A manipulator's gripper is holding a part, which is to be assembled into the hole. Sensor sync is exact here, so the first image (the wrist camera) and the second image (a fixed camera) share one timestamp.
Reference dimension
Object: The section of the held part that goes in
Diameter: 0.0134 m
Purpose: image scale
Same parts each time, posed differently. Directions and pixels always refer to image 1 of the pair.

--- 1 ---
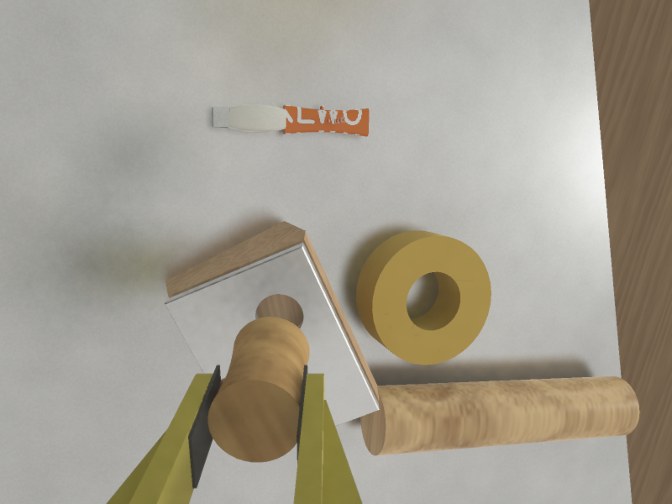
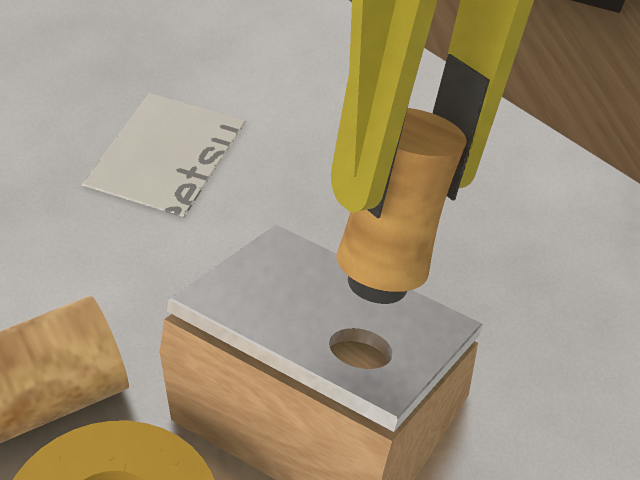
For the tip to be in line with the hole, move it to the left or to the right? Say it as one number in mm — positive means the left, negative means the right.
0.0
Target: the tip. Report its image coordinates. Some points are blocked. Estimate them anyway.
(273, 341)
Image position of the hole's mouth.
(279, 316)

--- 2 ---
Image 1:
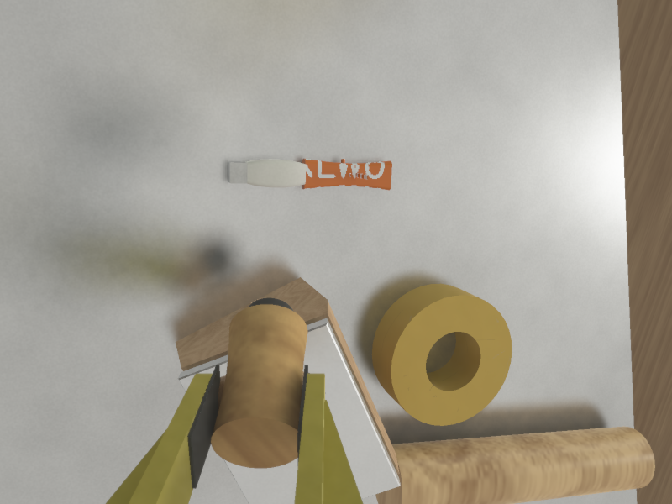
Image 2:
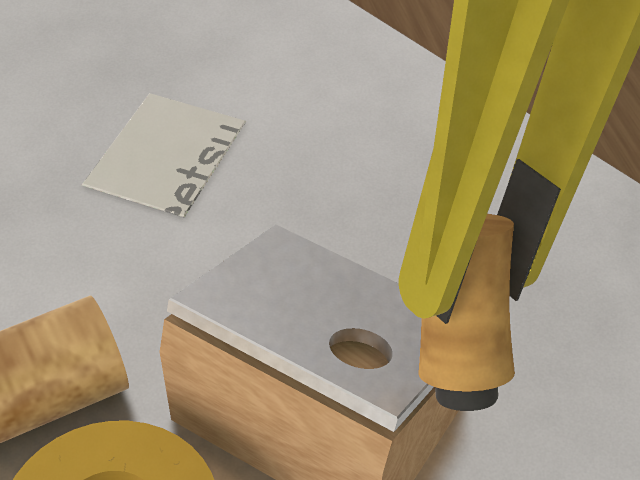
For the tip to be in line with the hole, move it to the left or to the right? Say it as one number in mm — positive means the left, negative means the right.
-11.1
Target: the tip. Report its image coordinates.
(270, 314)
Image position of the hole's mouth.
(299, 393)

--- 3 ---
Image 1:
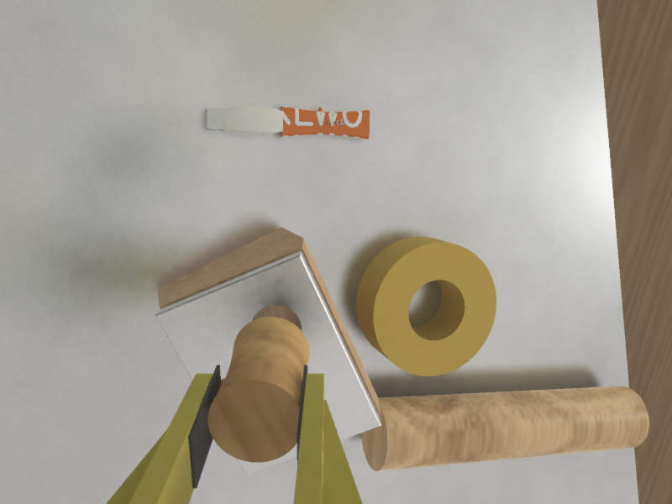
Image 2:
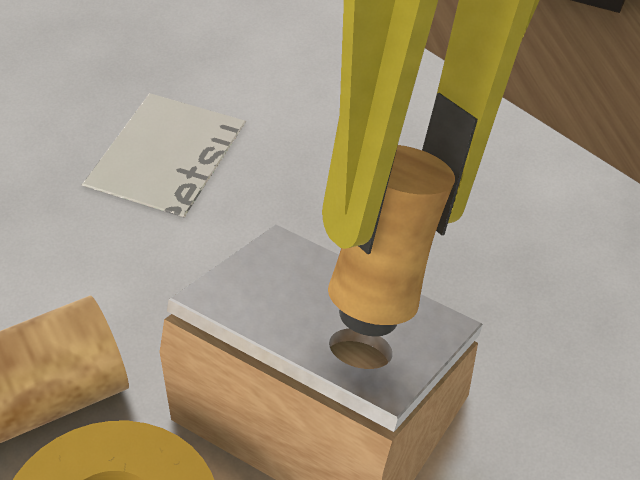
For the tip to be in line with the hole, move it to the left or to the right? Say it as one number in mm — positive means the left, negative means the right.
0.1
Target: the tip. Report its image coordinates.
(273, 341)
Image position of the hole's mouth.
(276, 328)

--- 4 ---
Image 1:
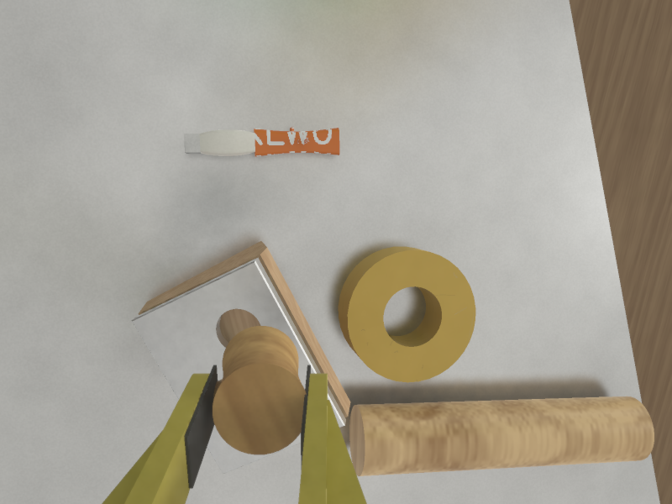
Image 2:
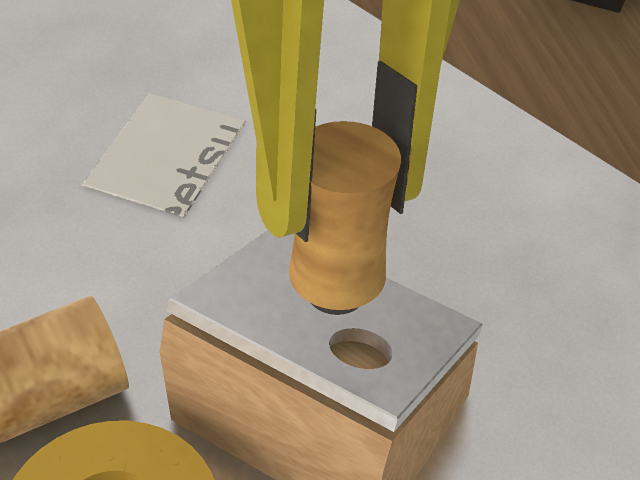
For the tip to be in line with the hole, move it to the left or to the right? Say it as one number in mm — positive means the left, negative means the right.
11.6
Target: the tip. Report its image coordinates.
(260, 356)
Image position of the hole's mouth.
(238, 331)

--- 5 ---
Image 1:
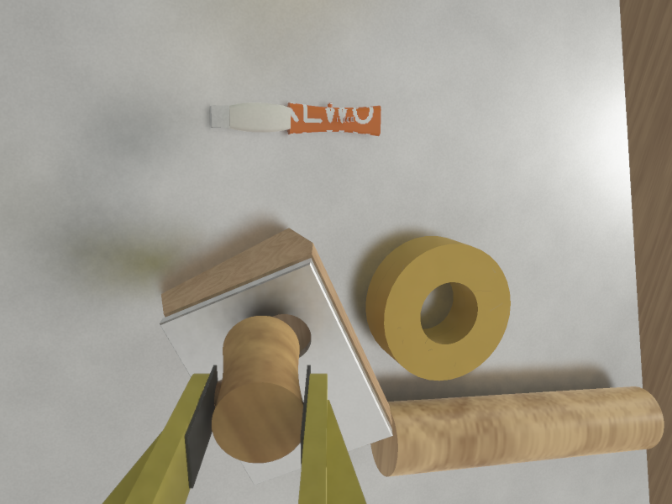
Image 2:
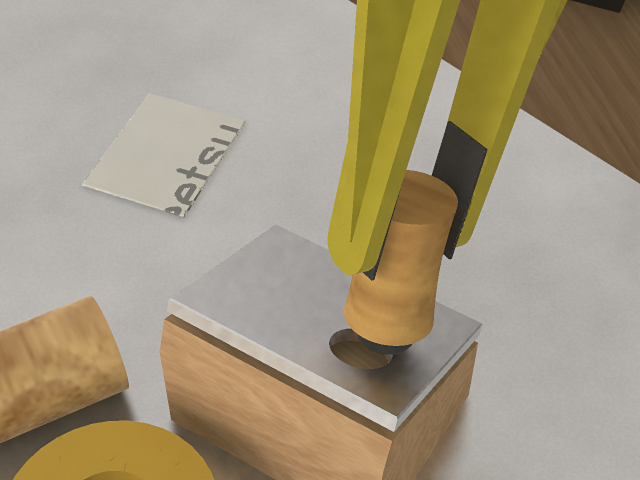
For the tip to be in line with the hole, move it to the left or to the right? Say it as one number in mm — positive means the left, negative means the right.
-6.3
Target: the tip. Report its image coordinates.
(261, 339)
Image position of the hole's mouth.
(285, 337)
